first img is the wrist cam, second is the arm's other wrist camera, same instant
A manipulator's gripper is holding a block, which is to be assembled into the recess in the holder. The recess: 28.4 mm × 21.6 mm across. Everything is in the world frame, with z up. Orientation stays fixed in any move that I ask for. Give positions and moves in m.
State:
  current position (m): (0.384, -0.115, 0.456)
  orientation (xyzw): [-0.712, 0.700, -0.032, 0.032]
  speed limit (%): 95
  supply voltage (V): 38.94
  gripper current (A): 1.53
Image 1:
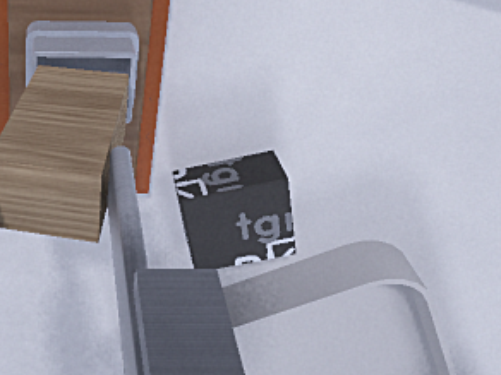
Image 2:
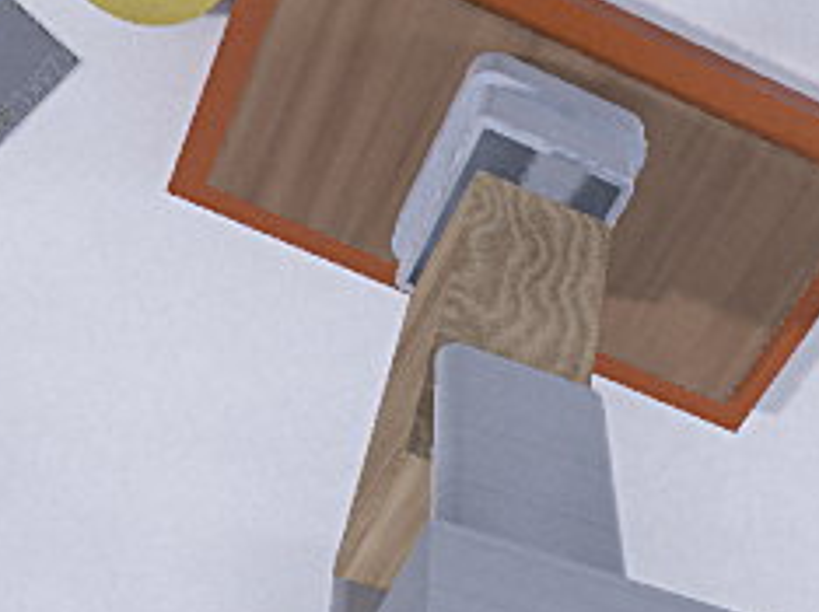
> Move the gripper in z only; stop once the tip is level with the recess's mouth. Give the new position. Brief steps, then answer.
Now at (0.384, -0.115, 0.456)
Move by (0.000, 0.000, -0.007)
x: 0.384 + 0.000 = 0.384
y: -0.115 + 0.000 = -0.115
z: 0.456 - 0.007 = 0.449
=> (0.384, -0.115, 0.449)
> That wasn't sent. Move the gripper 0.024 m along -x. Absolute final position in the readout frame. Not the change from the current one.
(0.360, -0.115, 0.456)
